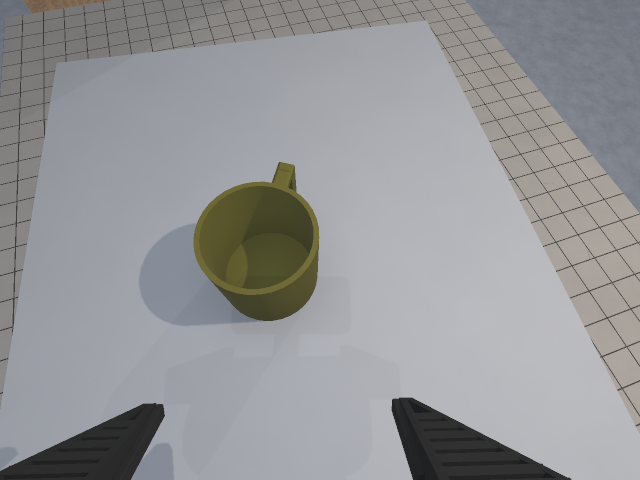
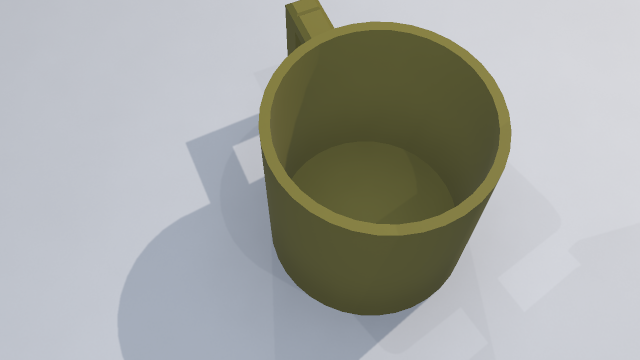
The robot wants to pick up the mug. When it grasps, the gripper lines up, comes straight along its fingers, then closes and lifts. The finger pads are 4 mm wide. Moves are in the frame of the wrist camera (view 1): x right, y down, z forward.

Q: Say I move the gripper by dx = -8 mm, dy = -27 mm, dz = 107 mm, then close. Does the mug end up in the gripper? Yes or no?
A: No

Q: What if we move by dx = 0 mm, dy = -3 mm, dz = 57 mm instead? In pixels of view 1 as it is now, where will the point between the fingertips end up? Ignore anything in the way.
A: [293, 341]
